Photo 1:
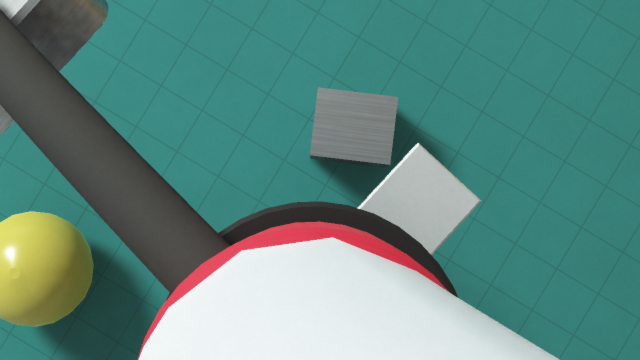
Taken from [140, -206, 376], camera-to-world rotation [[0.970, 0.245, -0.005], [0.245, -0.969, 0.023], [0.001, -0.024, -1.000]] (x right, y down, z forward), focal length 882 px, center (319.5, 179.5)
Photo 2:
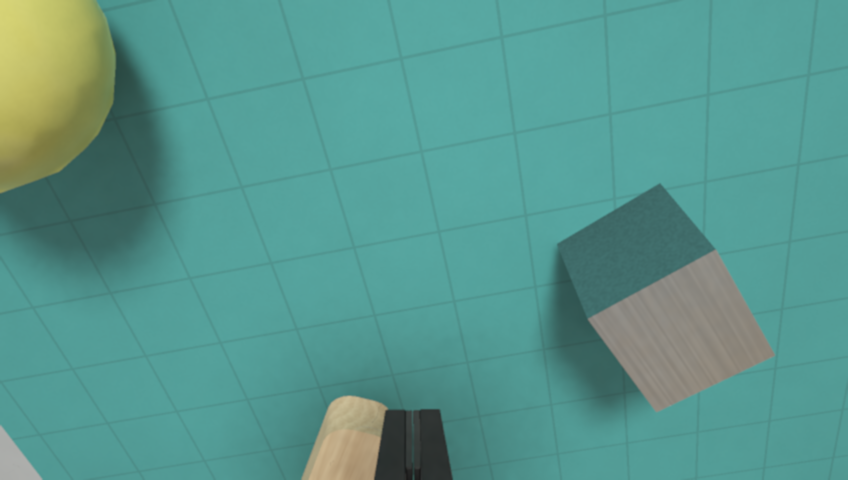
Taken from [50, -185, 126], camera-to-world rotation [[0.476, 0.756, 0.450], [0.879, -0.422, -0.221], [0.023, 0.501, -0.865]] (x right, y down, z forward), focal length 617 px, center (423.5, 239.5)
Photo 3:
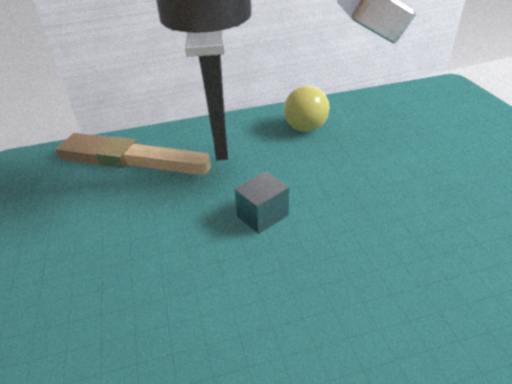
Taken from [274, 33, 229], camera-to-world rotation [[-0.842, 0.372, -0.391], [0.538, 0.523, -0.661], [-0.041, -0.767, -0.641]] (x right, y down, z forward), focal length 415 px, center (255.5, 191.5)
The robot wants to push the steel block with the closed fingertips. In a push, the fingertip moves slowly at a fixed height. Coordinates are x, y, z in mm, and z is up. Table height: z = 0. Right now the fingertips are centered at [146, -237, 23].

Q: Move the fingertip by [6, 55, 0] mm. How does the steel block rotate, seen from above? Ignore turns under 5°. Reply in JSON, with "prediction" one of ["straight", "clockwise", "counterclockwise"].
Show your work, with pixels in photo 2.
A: The push goes from [412, 425] to [644, 353].
In photo 2, it goes mostly right.
The center of mass is at [658, 295]. Projected to the push's height, it's at [672, 318].
The push's line passes below the center of mass.
Pushing right, below the center of mass, turns it counterclockwise.
Answer: {"prediction": "counterclockwise"}
